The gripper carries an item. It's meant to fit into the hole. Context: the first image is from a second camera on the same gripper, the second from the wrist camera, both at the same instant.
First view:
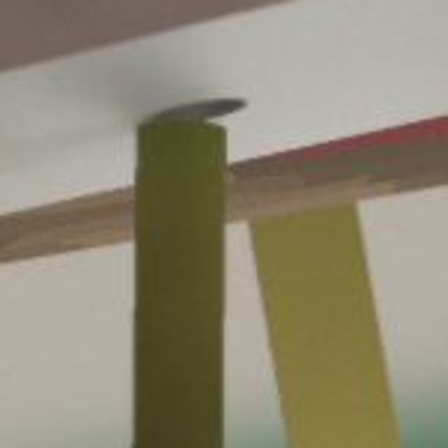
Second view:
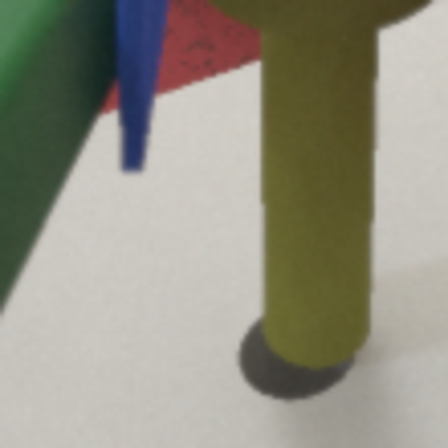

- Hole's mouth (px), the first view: (195, 112)
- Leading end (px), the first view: (181, 128)
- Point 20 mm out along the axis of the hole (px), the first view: (236, 335)
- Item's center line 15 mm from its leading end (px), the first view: (179, 297)
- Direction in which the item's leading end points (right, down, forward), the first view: [0.01, -1.00, 0.01]
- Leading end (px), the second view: (316, 324)
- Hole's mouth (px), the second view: (299, 348)
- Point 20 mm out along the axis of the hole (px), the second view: (246, 160)
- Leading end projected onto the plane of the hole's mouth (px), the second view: (318, 332)
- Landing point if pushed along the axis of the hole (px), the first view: (179, 118)
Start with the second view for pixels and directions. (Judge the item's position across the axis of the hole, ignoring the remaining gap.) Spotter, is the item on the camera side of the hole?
No
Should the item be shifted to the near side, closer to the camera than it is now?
Yes
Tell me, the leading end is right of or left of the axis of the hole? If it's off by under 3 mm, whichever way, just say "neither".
neither
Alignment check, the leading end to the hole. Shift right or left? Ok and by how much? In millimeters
2 mm left
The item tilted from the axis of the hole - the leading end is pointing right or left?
Left
